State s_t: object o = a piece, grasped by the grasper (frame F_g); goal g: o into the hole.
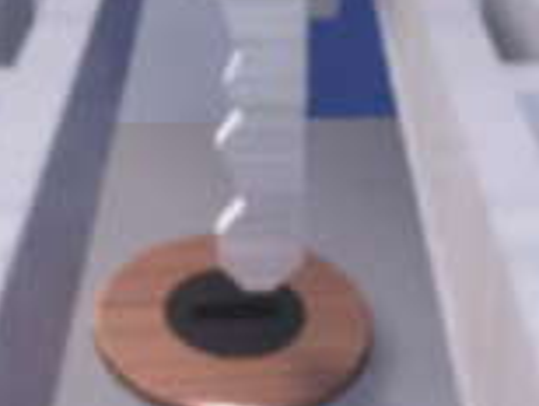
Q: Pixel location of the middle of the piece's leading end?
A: (259, 282)
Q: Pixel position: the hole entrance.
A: (235, 311)
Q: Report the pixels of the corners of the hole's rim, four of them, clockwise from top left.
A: (190, 305), (275, 300), (280, 317), (193, 322)
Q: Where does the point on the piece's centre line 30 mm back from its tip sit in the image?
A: (259, 6)
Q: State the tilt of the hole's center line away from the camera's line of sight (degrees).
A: 53 degrees
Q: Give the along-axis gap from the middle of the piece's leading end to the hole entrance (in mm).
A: 4.6 mm
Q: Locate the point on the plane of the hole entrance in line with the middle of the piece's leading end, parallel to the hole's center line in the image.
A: (255, 321)
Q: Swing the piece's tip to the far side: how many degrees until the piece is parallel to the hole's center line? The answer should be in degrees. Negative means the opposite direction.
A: 1
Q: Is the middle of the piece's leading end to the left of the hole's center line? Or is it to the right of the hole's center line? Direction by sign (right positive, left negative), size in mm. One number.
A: 2.2
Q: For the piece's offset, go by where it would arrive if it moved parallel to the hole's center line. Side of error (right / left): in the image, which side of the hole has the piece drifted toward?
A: Right
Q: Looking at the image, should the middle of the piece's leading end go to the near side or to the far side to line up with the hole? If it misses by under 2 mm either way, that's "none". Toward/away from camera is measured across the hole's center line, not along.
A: none
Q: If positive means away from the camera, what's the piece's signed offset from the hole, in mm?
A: -1.4 mm
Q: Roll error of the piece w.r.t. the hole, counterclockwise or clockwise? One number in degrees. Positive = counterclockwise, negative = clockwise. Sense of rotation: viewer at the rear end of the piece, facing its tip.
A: -10
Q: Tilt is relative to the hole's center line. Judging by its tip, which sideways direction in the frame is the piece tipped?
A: Right
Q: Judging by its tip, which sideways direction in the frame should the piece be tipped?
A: Left
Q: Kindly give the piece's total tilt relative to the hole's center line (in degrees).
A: 5 degrees
